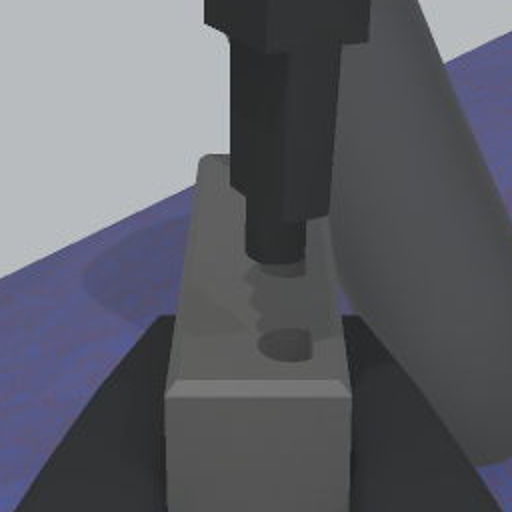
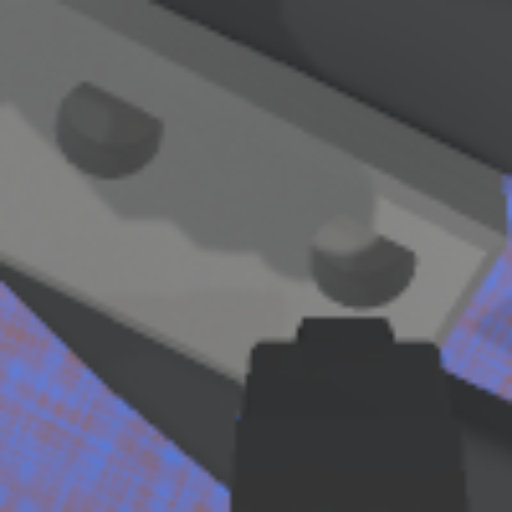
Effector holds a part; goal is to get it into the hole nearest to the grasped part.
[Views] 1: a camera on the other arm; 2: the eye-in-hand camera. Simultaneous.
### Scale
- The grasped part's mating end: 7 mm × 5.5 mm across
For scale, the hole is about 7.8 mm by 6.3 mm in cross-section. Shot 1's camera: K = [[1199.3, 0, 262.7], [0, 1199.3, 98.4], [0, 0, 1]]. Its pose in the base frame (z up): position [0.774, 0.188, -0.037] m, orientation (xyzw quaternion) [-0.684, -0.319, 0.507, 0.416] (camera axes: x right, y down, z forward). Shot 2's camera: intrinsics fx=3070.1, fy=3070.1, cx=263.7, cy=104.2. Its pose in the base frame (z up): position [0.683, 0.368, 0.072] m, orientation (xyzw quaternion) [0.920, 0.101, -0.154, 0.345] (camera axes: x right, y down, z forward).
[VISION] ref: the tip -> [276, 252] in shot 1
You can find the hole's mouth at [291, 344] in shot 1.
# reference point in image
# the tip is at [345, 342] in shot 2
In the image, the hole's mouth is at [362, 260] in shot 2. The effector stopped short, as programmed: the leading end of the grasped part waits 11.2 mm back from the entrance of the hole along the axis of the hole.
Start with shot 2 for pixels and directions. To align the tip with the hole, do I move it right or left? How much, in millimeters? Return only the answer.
1 mm right
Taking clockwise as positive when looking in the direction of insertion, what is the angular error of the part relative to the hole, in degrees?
-29°
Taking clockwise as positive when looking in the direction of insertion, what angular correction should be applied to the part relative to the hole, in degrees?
29°
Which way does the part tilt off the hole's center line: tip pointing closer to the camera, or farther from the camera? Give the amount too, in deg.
2 deg farther
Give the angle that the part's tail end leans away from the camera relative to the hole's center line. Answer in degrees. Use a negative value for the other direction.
-2
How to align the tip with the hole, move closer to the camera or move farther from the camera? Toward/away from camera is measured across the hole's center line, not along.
Closer
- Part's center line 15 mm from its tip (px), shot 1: [280, 123]
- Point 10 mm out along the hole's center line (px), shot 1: [291, 263]
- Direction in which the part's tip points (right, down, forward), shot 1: [-0.03, 0.95, 0.30]
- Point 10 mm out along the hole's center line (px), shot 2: [362, 318]
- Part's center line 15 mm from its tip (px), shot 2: [346, 436]
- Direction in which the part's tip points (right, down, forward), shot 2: [0.02, -0.33, 0.94]
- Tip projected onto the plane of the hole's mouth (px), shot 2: [345, 276]
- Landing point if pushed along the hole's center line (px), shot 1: [275, 342]
